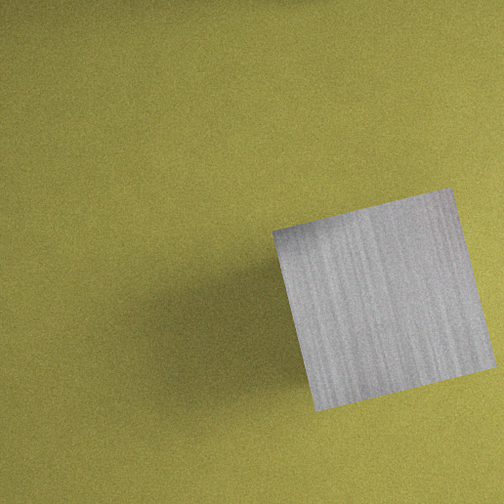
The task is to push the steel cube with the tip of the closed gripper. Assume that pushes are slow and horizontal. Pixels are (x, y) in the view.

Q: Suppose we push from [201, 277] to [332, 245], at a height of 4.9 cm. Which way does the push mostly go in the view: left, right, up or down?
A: right

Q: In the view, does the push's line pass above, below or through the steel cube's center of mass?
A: Above it

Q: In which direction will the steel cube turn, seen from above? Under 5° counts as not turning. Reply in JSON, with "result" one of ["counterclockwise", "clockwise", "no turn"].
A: {"result": "clockwise"}
